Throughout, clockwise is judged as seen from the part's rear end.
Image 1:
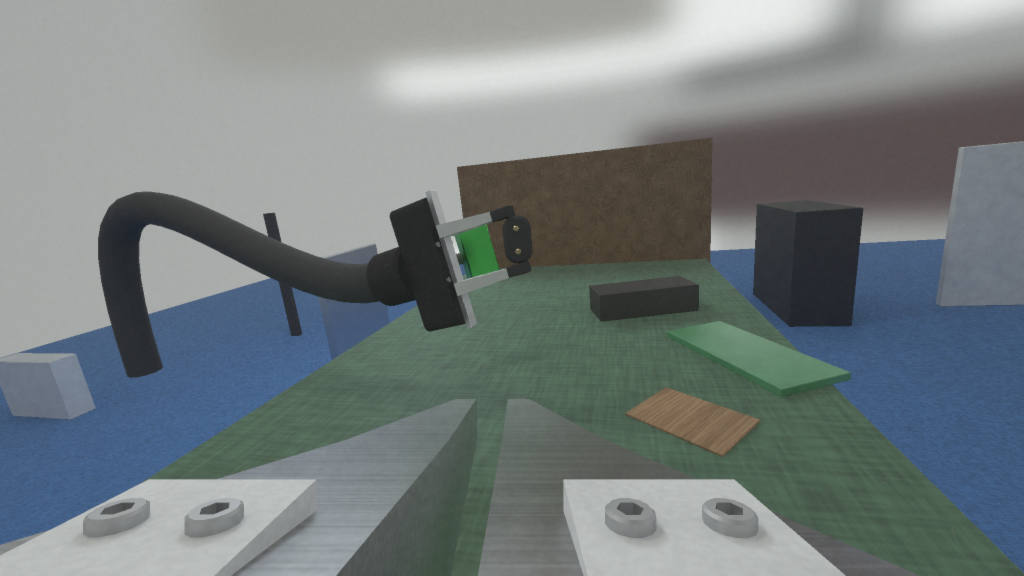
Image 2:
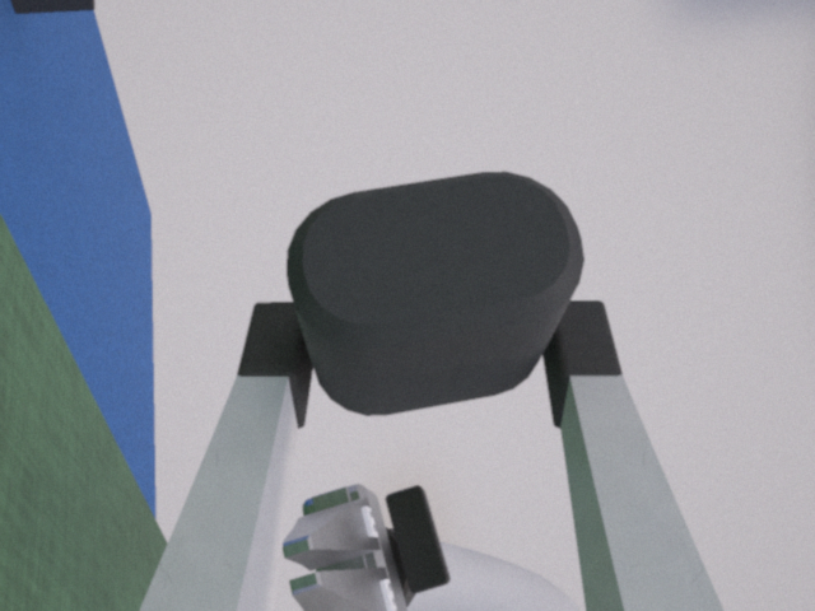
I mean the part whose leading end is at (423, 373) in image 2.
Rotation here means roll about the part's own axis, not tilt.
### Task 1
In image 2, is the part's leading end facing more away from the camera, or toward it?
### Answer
away
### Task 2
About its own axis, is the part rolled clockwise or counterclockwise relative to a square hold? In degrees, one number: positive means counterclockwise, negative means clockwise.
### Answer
+11
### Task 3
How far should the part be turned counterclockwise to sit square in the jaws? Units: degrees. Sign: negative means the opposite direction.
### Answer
-11
